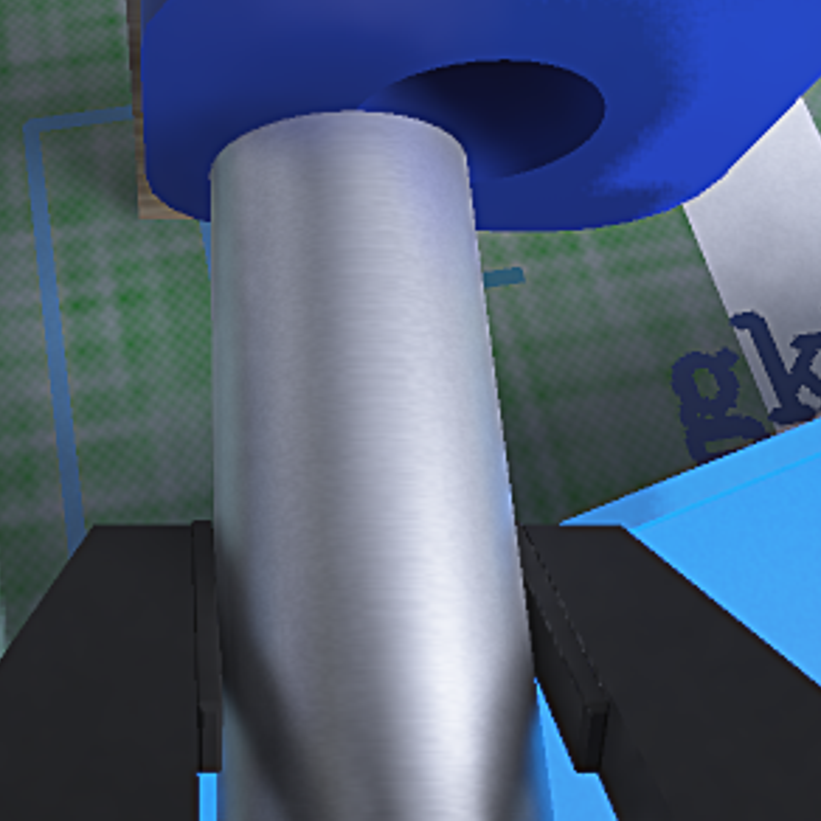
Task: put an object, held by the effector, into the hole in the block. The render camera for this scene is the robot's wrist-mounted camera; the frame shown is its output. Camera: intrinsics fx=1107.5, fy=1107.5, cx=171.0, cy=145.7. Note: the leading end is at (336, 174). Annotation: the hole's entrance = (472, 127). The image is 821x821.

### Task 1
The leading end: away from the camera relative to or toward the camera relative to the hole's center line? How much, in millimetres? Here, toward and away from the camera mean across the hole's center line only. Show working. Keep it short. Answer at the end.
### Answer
Leading end at (336, 174), hole at (472, 127)
Gap along the axis ≈ 4.8 mm
Pushed straight in, it lands at (333, 124)
Its miss has a component of 17.7 px toward the camera
Scale that way ≈ 5.65 px/mm
Offset = 17.7 / 5.65 = 3.1 mm
Answer: toward, 3.1 mm
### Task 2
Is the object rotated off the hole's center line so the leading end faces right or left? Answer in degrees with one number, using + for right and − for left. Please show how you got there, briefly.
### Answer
Leading end at (336, 174)
30 mm back along its center line: (363, 557)
If it were straight, that would be at (363, 557)
The difference has a component of 0.0 px right
At about 14.43 px/mm, that's 0.0 / 14.43 = 0.0 mm
Its tail end leans asin(0.0 / 30) = 0° that way
Answer: 0
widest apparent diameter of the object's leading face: 255 px
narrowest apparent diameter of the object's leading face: 113 px
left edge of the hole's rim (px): (345, 140)
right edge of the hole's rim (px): (604, 114)
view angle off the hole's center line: 62 deg
